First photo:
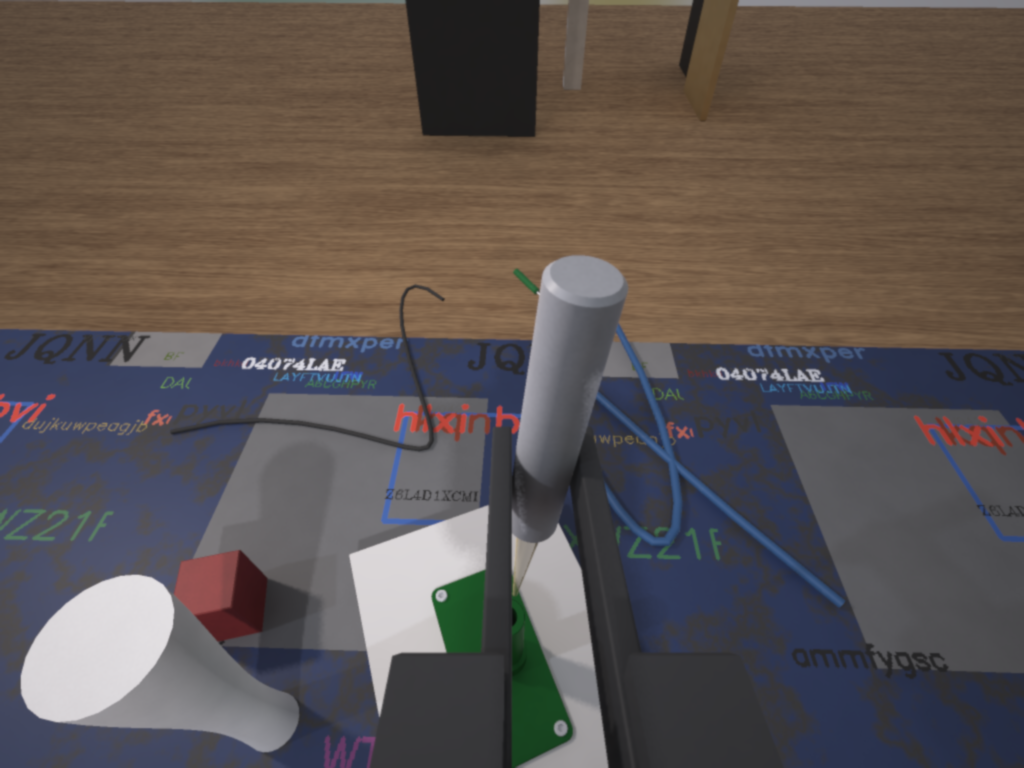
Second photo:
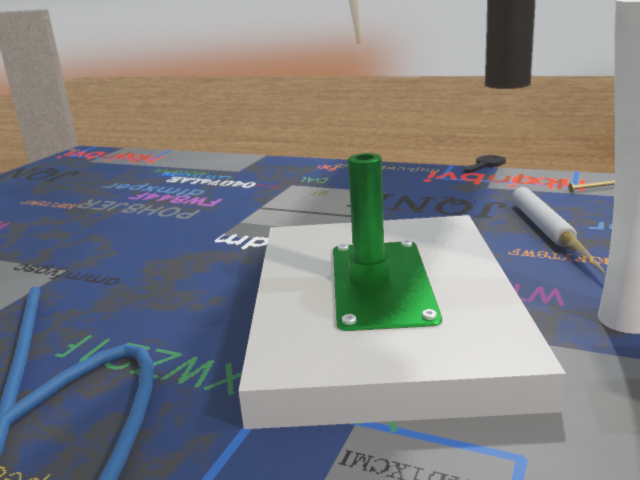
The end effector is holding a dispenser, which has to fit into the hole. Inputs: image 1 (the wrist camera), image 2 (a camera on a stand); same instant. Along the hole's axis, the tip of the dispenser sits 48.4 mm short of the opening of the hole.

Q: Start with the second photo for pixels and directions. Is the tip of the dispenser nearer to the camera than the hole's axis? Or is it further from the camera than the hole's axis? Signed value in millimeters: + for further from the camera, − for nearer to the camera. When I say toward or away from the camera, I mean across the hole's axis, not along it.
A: 8.1

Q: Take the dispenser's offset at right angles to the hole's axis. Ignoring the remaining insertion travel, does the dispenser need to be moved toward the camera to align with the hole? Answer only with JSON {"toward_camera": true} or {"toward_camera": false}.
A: {"toward_camera": true}

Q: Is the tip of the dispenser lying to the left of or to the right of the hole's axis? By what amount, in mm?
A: Left, 0.6 mm

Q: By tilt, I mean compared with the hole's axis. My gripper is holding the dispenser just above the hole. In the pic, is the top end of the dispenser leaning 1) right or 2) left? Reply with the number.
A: 2

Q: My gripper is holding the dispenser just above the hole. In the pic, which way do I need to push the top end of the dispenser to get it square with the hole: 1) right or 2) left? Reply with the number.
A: 1
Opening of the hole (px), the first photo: x=506, y=616
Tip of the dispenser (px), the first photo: x=514, y=594
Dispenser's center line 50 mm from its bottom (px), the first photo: x=532, y=516
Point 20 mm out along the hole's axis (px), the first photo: x=506, y=600
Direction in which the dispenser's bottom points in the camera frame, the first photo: [-0.08, 0.70, 0.71]
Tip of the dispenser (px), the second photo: x=358, y=42
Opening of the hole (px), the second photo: x=364, y=157
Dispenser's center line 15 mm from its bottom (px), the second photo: x=353, y=6
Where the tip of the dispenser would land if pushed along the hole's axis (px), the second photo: x=363, y=152
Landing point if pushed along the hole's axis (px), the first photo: x=514, y=636

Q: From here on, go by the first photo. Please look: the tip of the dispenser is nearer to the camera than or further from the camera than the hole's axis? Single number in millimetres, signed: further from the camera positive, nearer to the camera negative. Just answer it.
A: -7.6

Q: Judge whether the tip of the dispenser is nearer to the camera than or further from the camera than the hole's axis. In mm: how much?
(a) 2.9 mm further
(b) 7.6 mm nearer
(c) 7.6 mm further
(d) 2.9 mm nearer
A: b
